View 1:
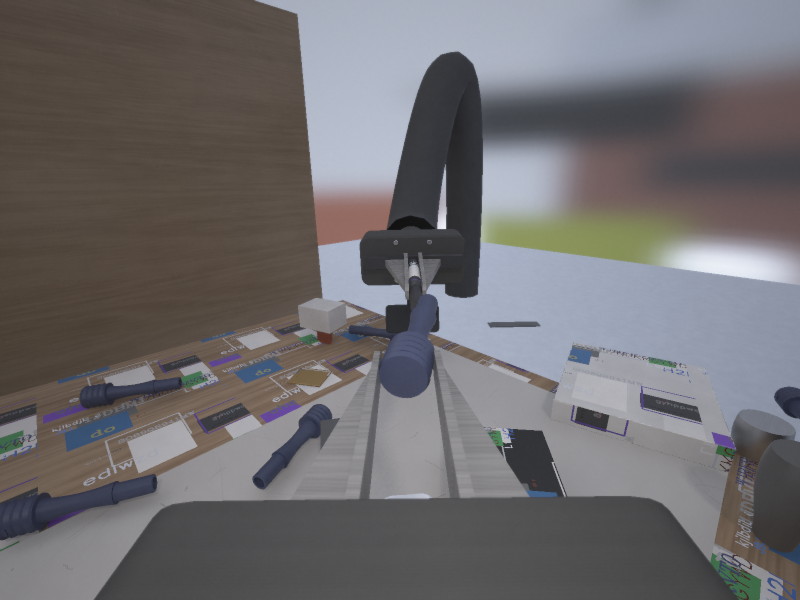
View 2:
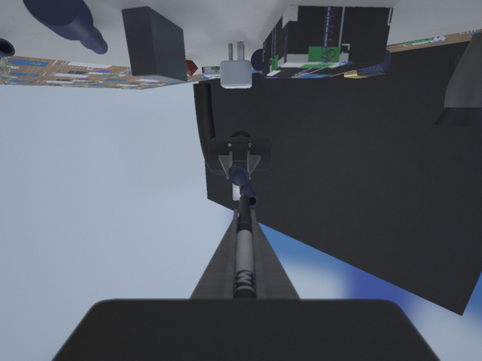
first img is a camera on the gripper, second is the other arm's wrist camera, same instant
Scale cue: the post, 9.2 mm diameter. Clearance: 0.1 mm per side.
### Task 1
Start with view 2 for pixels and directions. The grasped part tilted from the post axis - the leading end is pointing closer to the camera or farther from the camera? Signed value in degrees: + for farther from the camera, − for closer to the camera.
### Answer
2

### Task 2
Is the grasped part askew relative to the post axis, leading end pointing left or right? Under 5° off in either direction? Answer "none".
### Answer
right

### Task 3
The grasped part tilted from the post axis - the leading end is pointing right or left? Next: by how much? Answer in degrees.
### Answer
right, 11°

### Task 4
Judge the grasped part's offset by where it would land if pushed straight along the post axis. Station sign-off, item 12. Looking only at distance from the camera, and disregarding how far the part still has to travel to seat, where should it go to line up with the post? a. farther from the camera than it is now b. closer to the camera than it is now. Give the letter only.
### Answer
b

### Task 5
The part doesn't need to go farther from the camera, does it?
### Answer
No, it doesn't.
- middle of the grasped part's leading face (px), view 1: [428, 303]
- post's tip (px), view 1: [417, 307]
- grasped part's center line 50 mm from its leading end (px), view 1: [416, 337]
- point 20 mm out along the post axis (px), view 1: [418, 318]
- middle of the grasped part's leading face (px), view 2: [251, 201]
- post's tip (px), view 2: [244, 199]
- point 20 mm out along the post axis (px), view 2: [244, 190]
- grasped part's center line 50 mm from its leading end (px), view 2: [242, 182]
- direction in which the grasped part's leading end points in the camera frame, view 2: [0.18, 0.37, -0.91]
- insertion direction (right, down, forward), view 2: [-0.01, 0.36, -0.93]
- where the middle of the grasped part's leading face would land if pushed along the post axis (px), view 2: [252, 204]
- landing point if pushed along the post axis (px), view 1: [427, 299]

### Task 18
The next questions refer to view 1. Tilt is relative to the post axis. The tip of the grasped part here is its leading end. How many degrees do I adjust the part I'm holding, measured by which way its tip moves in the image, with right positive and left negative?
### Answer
-11°

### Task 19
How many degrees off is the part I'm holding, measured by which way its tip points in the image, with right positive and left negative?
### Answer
11°
